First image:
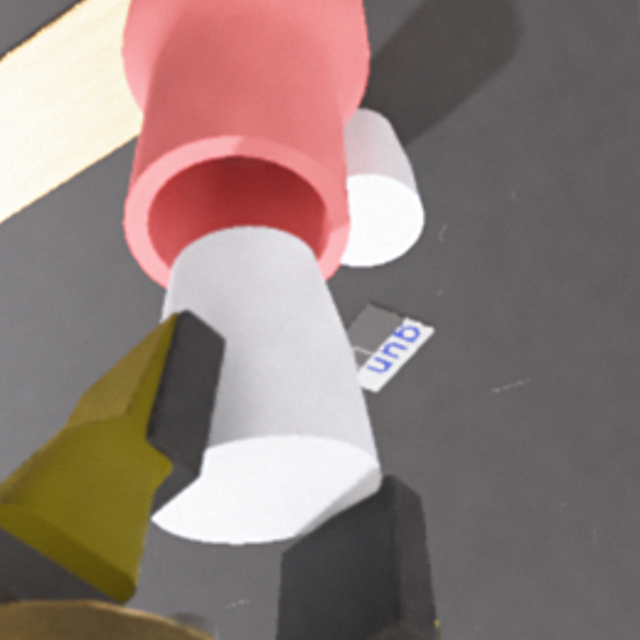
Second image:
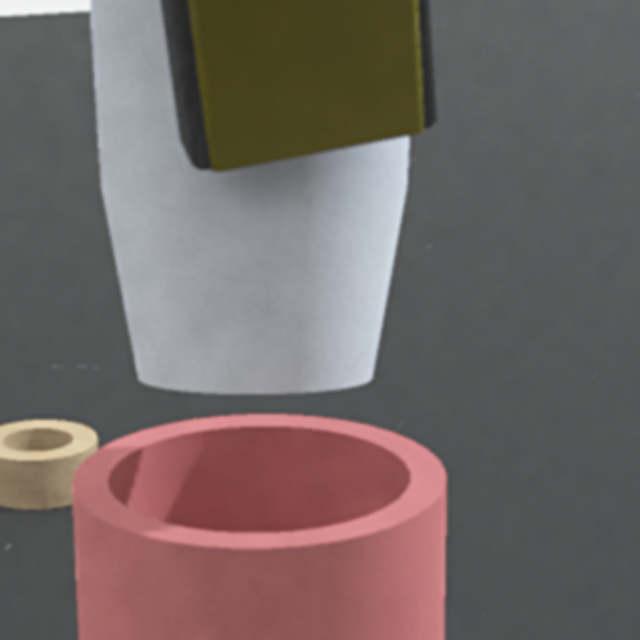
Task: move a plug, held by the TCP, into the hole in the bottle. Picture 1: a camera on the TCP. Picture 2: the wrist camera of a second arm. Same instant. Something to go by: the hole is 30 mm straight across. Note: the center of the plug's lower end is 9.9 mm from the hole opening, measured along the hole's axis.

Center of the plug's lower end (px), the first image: [244, 274]
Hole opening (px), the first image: [239, 229]
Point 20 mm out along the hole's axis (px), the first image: [236, 316]
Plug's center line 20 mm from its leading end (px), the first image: [255, 382]
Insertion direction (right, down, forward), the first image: [-0.07, -0.68, 0.73]
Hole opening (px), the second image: [260, 476]
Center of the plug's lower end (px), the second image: [255, 377]
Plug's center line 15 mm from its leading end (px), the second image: [255, 224]
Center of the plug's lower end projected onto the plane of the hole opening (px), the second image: [257, 471]
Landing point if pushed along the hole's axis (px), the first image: [246, 233]

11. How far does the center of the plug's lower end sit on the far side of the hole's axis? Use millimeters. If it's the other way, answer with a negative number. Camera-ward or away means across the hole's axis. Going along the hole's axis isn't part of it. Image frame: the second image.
+1.4

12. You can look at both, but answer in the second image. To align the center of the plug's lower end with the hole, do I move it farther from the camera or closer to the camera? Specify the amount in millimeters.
1.4 mm closer

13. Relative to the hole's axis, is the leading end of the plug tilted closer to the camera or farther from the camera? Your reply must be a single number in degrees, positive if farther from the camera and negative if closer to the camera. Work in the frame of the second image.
-10

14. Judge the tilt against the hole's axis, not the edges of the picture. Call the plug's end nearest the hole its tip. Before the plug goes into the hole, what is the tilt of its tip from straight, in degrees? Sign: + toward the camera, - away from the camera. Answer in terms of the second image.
+10°

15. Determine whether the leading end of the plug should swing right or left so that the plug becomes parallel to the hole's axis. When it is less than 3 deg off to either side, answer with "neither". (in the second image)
neither

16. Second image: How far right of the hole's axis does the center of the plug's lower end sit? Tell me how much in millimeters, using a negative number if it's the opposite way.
-0.3

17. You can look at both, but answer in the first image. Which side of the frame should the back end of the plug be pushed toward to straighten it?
Left

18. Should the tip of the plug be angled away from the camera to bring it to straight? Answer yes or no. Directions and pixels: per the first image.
yes

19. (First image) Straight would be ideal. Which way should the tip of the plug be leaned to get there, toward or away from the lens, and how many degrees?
Away from the lens, 8°

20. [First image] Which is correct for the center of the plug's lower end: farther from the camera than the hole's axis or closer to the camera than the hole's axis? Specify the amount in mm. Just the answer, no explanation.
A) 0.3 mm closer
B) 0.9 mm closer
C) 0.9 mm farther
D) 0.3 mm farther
C

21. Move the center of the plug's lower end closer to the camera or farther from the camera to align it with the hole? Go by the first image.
Closer
